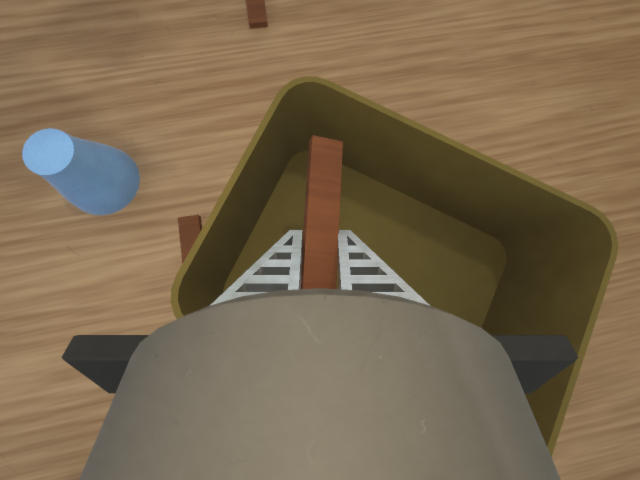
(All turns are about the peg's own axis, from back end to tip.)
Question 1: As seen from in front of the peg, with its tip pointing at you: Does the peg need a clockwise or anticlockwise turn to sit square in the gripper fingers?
clockwise

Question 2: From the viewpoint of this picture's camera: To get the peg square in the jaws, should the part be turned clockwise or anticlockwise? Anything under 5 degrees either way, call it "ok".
anticlockwise

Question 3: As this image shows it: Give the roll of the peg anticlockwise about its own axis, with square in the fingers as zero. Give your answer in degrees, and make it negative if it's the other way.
-17

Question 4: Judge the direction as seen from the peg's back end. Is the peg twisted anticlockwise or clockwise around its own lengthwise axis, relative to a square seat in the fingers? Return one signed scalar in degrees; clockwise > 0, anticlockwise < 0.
17
